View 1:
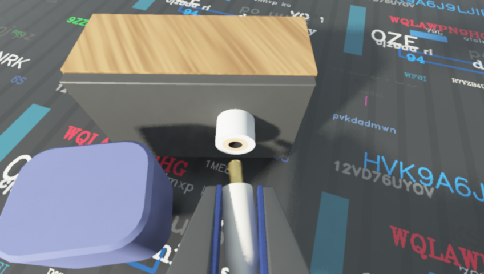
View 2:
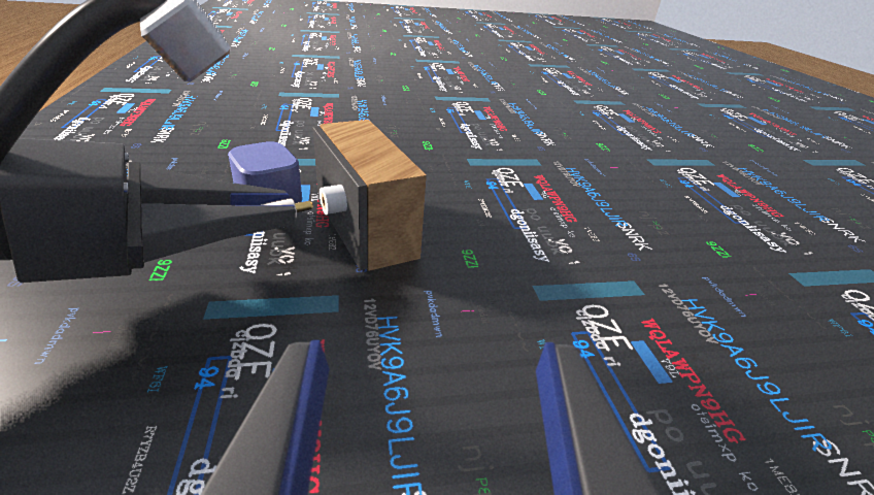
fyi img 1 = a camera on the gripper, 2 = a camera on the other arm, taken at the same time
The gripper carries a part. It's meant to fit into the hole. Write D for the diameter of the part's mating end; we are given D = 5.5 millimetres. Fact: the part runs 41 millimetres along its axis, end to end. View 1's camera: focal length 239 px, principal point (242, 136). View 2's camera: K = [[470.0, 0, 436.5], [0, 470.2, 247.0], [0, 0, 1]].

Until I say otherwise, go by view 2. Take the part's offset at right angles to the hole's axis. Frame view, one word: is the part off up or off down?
down

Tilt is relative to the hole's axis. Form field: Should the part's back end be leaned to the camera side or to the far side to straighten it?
The back end should be leaned 5° to the far side.
